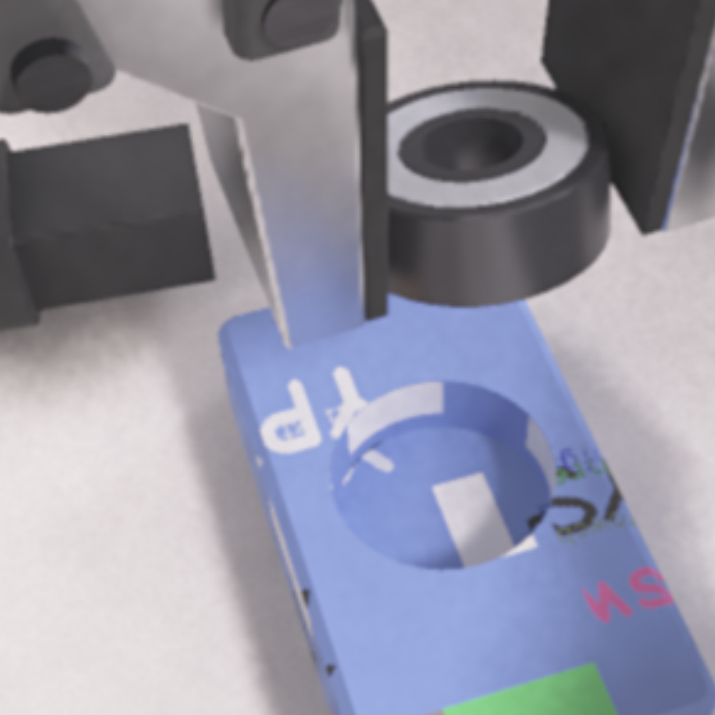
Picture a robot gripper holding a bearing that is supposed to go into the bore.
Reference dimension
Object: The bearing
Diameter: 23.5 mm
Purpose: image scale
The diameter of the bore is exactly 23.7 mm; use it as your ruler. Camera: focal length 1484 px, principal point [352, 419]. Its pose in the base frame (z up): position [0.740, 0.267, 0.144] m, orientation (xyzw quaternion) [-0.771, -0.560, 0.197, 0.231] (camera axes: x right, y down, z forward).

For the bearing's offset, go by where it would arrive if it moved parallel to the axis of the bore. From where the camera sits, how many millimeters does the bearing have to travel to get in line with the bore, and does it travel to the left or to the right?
3.0 mm, to the left
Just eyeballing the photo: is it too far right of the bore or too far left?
It's too far right.
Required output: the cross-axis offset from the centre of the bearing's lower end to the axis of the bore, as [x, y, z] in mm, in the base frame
[4.2, -4.7, 0.0]
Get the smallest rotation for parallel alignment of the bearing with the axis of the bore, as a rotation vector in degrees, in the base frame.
[0, 15, 0]
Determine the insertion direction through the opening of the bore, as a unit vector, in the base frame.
[0.00, 0.00, -1.00]
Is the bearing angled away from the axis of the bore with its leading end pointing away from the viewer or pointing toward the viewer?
Toward
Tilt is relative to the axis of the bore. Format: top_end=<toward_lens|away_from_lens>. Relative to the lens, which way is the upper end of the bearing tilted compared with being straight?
top_end=away_from_lens
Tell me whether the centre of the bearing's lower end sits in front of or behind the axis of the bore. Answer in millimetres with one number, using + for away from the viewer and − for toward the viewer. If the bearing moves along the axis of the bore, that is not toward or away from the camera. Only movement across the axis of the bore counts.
5.6
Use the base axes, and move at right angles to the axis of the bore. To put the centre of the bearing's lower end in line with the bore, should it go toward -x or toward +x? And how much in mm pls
+x, 4.2 mm
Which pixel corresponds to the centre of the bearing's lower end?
[478, 230]
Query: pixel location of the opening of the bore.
[442, 471]
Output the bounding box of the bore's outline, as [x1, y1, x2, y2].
[330, 380, 556, 569]
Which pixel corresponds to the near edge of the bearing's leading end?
[474, 307]
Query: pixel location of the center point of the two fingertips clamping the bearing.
[467, 183]
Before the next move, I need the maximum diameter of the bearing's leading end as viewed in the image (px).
262 px
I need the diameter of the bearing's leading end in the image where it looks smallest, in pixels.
143 px
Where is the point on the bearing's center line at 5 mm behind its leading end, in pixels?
[474, 182]
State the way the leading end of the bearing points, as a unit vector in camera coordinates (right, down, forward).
[0.12, 0.76, 0.64]
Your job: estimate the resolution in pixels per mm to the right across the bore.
9.6
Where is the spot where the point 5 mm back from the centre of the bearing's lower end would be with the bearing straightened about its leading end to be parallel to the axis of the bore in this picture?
[480, 191]
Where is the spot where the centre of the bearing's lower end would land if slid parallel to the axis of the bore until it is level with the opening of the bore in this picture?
[471, 428]
